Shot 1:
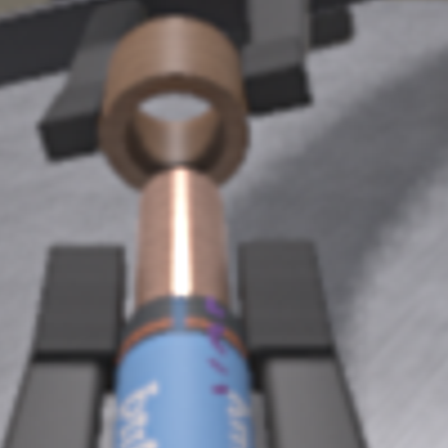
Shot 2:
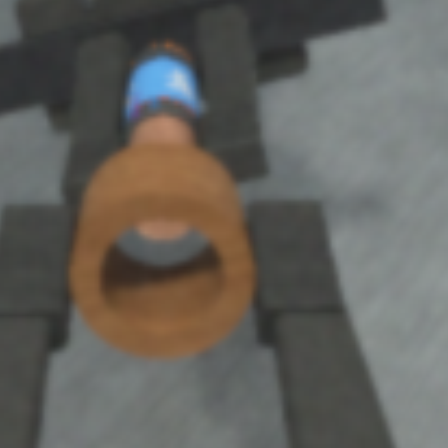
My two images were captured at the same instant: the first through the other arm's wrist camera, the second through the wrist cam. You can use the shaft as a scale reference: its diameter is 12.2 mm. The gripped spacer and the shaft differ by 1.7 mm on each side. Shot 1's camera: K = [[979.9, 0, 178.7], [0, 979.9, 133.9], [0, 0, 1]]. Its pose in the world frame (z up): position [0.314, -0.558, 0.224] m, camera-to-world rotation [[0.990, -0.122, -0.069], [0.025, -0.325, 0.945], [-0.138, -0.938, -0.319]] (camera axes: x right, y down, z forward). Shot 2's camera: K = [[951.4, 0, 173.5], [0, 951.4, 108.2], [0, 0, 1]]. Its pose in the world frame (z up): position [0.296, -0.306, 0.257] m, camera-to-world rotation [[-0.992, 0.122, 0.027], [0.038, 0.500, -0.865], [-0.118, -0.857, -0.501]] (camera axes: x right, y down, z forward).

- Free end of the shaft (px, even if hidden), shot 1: (181, 202)
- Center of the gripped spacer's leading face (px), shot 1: (175, 140)
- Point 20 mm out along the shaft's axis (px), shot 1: (180, 130)
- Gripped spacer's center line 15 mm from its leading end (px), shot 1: (175, 92)
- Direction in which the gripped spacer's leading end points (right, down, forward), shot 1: [0.01, 0.52, -0.85]
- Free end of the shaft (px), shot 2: (163, 206)
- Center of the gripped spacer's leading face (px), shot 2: (162, 215)
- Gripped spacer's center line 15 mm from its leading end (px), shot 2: (162, 263)
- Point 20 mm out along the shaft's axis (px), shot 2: (163, 265)
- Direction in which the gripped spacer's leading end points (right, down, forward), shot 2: [-0.01, -0.30, 0.95]
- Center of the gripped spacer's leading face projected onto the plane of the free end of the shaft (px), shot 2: (162, 185)
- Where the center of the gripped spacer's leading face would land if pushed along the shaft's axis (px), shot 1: (175, 182)
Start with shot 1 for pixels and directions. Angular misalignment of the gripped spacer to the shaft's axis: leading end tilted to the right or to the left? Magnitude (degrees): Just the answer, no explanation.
0.0 degrees
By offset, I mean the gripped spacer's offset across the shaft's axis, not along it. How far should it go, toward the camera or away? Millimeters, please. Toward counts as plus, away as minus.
-3.4 mm
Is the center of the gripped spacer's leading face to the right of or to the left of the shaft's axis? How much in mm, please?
Left, 0.8 mm
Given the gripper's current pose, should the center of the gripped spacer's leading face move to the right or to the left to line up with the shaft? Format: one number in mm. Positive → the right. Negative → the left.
0.8
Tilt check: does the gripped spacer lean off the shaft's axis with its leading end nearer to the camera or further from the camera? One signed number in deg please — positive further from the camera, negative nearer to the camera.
0.0
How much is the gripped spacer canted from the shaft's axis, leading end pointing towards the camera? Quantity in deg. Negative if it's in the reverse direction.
0.0
